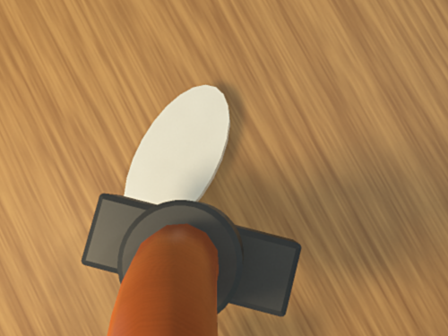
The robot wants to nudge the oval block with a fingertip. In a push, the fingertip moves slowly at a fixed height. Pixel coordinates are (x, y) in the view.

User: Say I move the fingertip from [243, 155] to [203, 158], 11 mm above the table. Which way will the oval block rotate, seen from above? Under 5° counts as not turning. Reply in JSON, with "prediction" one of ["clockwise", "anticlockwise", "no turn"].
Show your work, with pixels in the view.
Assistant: In the view, it goes mostly left.
The center of mass is at [178, 159].
The push's line passes through the center of mass.
Pushing left, through the center of mass, slides it with almost no turn.
Answer: {"prediction": "no turn"}
